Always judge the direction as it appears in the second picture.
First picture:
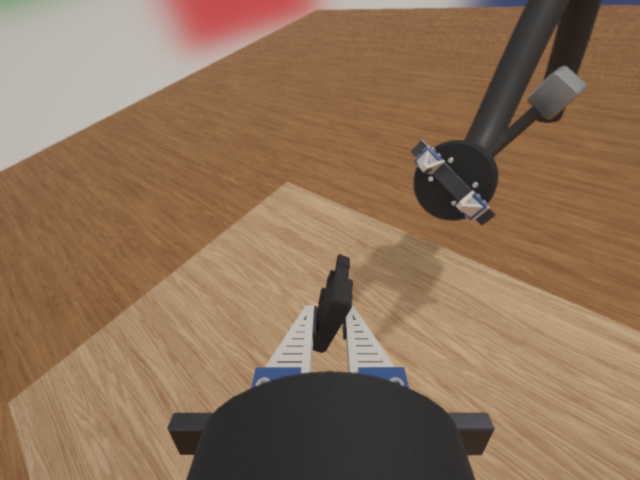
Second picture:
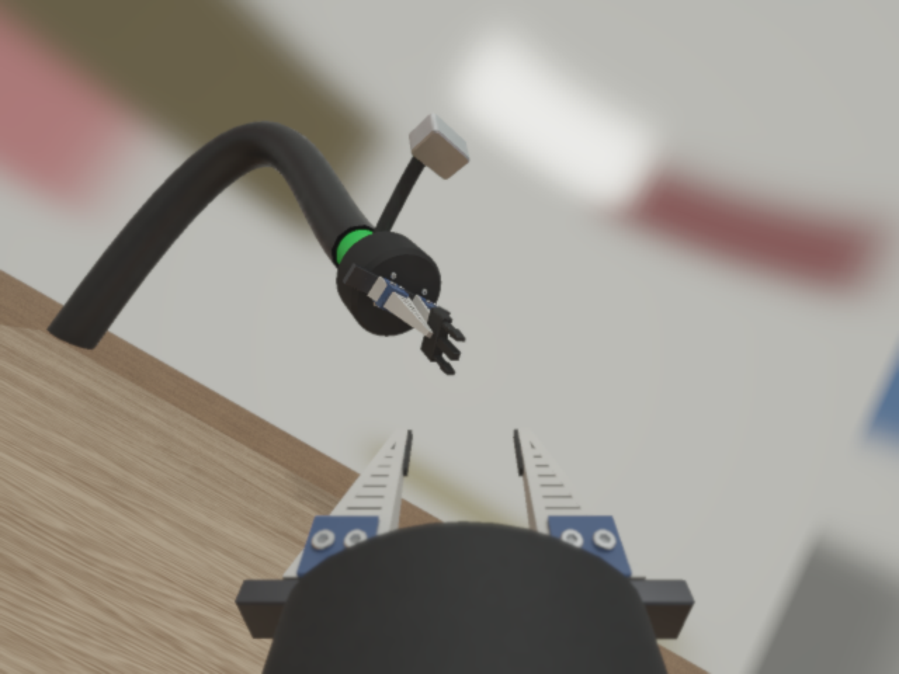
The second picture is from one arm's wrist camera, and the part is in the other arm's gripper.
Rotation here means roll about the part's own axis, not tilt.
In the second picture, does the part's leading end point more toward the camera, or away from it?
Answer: toward

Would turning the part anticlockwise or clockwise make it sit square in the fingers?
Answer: clockwise

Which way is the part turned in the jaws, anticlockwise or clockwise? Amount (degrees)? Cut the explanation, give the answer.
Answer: anticlockwise, 21.3 deg
